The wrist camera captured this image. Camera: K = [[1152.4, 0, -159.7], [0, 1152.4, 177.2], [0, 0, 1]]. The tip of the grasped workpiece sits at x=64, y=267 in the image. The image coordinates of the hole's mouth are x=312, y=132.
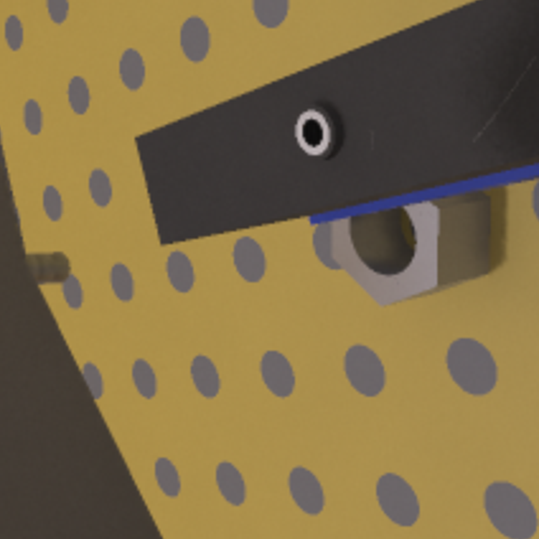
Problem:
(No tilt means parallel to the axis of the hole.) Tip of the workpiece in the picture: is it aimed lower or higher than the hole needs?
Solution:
lower
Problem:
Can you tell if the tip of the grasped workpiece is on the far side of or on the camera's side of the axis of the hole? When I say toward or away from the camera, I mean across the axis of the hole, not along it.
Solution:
Camera's side
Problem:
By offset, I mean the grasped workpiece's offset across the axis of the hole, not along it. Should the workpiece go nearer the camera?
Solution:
No
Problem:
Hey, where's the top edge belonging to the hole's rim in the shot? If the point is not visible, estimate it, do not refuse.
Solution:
x=309, y=118
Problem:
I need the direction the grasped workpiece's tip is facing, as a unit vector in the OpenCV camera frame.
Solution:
[0.94, -0.01, 0.35]
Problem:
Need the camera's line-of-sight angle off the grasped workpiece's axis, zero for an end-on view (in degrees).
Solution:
59 deg
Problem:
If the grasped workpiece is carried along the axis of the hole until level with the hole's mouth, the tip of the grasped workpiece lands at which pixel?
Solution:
x=394, y=201
